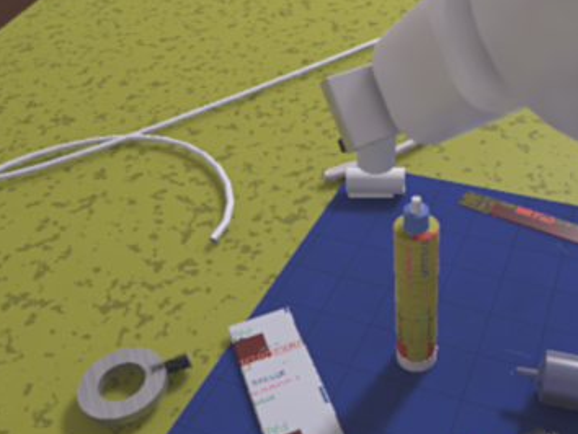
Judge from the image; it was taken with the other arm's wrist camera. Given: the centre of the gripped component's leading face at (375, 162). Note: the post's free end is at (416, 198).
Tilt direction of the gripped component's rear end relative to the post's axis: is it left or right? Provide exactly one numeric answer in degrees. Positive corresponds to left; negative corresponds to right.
-4

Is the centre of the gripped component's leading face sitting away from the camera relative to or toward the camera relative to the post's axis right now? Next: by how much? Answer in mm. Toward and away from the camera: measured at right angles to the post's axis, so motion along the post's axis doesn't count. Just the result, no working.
Away, 24.5 mm

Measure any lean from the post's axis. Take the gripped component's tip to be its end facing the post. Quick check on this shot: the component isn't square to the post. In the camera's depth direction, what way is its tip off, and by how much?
Away from the camera, 4°

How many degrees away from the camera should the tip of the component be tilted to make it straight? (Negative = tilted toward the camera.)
-4°
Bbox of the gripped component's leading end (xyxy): [356, 150, 394, 175]
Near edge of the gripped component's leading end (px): (375, 175)
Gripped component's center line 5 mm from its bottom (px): (375, 153)
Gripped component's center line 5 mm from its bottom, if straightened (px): (375, 153)
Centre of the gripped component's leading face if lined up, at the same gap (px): (416, 195)
